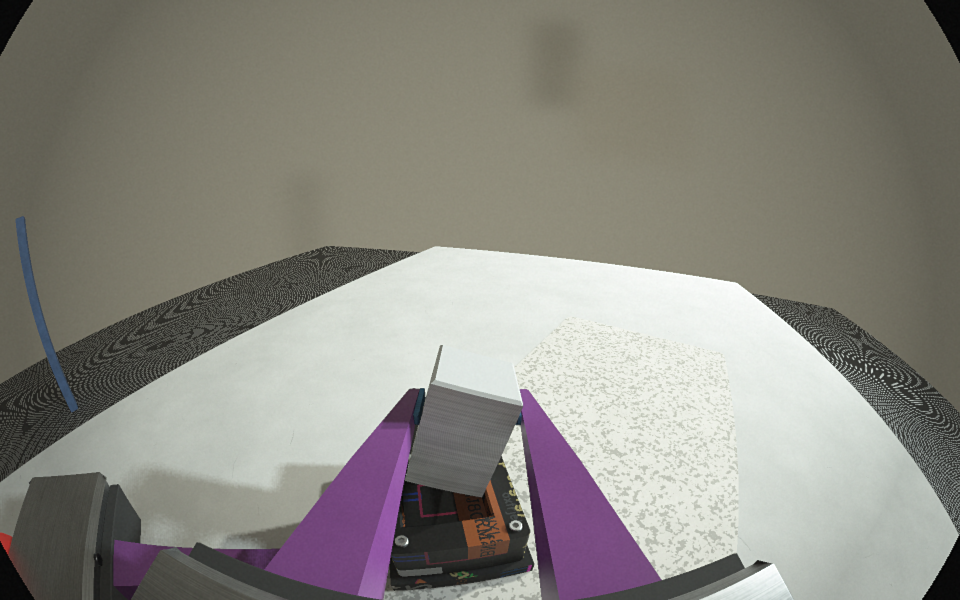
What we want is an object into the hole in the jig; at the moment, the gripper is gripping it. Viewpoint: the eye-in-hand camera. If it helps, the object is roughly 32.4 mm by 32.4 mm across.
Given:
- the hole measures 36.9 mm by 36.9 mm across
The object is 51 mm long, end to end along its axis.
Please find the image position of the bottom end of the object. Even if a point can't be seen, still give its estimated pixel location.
(445, 465)

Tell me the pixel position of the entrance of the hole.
(441, 488)

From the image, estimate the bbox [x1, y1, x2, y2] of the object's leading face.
[407, 437, 478, 496]

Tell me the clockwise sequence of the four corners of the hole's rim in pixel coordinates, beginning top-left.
(399, 462), (474, 455), (491, 515), (402, 525)

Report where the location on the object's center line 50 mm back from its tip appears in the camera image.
(477, 373)

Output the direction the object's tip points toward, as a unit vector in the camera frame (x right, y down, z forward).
[-0.28, 0.93, 0.25]

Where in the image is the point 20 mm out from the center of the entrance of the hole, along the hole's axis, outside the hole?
(439, 459)

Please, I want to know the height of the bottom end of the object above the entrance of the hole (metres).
0.0077 m

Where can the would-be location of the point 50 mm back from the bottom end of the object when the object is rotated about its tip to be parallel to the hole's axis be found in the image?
(441, 374)

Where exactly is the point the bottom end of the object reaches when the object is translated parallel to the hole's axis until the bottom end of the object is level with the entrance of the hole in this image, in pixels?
(446, 476)

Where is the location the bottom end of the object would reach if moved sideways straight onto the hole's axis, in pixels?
(440, 477)

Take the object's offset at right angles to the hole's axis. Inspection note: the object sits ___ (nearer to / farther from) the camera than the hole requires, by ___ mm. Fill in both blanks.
Farther from, 7.2 mm

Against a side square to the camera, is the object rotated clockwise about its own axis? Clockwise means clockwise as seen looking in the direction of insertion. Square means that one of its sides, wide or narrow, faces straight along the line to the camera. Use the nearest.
No

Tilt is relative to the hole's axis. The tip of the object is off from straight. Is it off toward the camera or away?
toward

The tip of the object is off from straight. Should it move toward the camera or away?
away

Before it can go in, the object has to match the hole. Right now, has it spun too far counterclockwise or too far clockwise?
clockwise

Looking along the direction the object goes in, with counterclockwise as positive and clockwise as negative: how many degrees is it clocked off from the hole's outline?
-12°

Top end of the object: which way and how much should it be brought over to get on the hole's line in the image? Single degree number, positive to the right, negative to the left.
-16°

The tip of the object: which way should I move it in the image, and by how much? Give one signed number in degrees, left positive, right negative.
-16°
